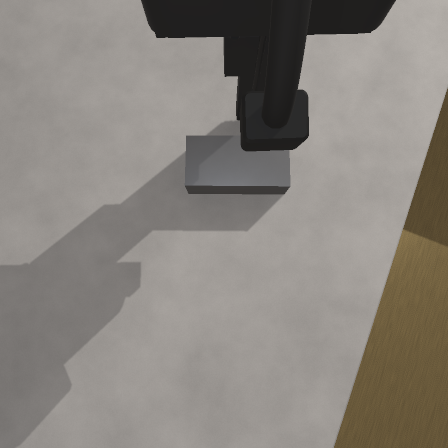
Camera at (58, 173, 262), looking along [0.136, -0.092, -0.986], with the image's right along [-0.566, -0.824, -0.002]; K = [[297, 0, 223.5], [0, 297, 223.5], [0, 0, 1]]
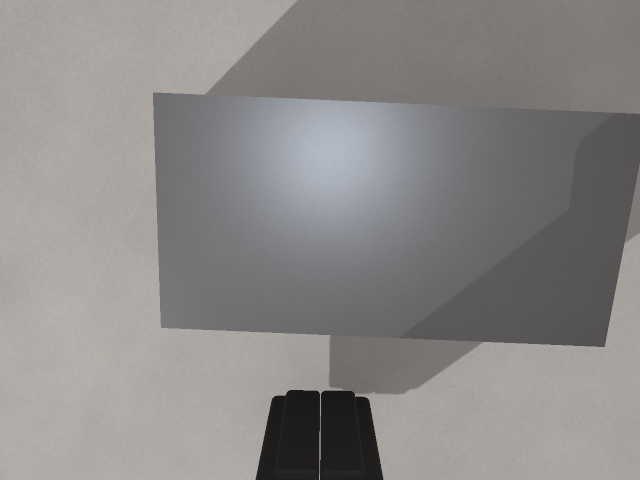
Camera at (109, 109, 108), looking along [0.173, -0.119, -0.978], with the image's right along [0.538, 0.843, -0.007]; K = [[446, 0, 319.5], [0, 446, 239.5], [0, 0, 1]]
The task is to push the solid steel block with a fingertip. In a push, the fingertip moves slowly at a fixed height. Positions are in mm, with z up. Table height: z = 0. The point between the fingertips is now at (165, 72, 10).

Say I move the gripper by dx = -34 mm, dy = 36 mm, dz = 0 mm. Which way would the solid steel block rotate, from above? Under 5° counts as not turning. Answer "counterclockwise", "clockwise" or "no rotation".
no rotation
